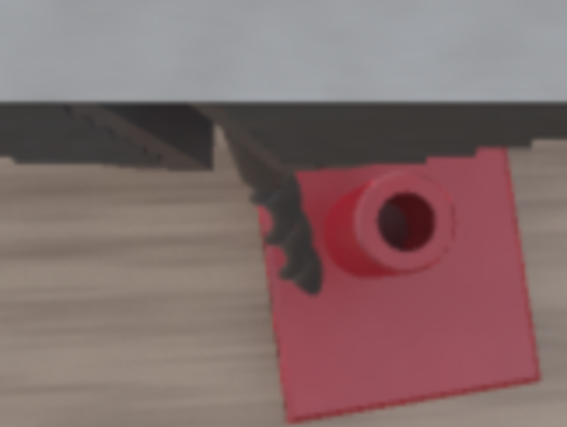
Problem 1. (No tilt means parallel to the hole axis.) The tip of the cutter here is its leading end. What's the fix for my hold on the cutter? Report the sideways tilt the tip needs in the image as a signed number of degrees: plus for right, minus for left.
-13°
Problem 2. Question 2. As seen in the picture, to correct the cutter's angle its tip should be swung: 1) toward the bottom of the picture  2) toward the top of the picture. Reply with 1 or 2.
2
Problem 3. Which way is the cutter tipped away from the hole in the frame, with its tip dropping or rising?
dropping
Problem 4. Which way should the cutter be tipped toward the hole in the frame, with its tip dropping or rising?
rising
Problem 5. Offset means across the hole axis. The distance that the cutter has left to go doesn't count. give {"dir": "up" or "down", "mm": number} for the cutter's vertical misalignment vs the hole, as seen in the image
{"dir": "down", "mm": 5.5}
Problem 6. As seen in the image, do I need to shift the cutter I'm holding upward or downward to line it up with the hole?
upward
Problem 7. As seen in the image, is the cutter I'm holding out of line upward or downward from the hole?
downward
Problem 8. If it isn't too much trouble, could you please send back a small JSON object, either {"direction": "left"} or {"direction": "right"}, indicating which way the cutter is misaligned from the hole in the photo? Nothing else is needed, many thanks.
{"direction": "left"}
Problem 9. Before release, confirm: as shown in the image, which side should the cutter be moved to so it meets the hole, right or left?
Right
